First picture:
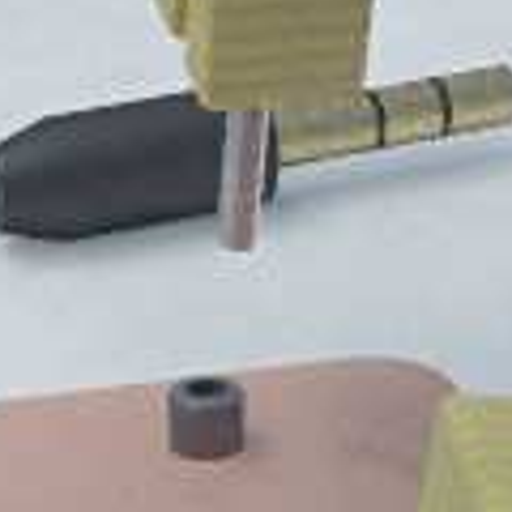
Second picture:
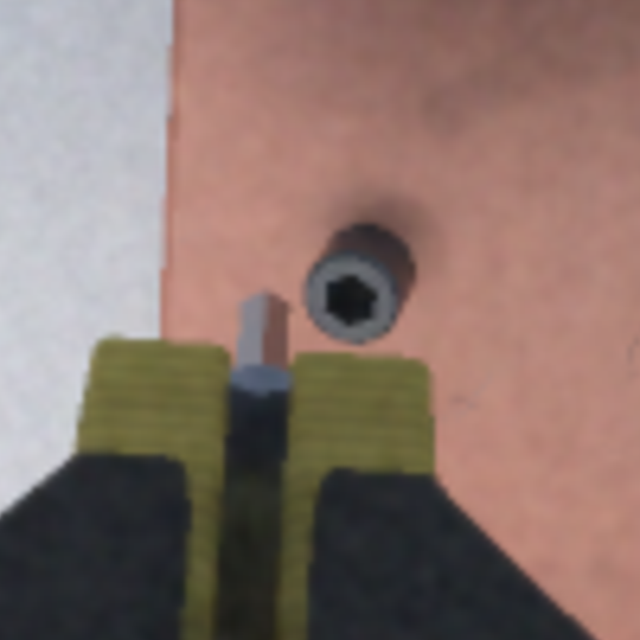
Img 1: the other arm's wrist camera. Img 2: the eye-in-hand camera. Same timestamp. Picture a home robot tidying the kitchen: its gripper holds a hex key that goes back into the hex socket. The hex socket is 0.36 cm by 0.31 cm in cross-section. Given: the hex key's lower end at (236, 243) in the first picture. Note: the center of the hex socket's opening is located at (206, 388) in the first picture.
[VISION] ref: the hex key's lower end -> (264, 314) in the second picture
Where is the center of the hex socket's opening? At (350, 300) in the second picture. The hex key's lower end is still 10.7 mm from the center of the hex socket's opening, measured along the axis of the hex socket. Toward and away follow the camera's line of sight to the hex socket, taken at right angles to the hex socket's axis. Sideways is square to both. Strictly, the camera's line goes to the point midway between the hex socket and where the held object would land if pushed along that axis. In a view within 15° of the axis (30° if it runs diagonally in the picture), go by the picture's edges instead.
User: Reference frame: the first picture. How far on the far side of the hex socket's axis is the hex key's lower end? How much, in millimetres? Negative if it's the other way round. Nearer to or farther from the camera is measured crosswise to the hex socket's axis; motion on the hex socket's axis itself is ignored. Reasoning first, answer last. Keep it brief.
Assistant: The first picture: tip at (236, 243), hex socket at (206, 388)
The second picture: tip at (264, 314), hex socket at (350, 300)
Let g be the gap along the axis, d the offset away from the first picture's camera, and s the offset to the right in the first picture
s ≈ 2.4 mm
In the first picture it looks 11.2 mm out along the axis: 0.9 g + 0.43 d = 11.2
In the second picture it looks -3.9 mm across the axis (right is positive): -0.99 d - 0.14 s = -3.9
Solving: g = 10.7 mm, d = 3.6 mm
Answer: +3.6
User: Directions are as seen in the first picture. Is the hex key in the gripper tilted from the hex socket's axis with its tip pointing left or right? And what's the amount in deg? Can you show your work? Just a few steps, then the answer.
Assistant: Tip at (236, 243)
10 mm back along its center line: (246, 132)
If it were straight, that would be at (237, 120)
The difference has a component of 9.1 px right
At about 13.34 px/mm, that's 9.1 / 13.34 = 0.7 mm
Its tail end leans asin(0.7 / 10) = 4° that way, so its tip points left
Answer: Left, 4°
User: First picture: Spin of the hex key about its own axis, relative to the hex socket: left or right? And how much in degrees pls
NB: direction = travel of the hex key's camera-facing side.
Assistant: Hard to tell from this view: somewhere between 18° left and 11° right. I'd look again from closer, or from another side.
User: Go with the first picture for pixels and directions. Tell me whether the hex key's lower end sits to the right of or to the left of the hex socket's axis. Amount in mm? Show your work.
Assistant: Tip at (236, 243), hex socket at (206, 388)
Gap along the axis ≈ 10.7 mm
Pushed straight in, it lands at (236, 369)
Its miss has a component of 30.7 px right
Scale that way ≈ 12.73 px/mm
Offset = 30.7 / 12.73 = 2.4 mm
Answer: Right, 2.4 mm
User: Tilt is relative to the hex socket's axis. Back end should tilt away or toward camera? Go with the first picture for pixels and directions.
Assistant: away
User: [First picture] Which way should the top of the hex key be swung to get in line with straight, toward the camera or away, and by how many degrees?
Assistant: Away from the camera, 12°
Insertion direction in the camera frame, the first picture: [0.06, 0.86, 0.50]
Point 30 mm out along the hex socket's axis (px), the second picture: (222, 526)
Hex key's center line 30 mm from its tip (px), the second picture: (248, 568)
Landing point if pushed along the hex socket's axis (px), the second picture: (308, 244)
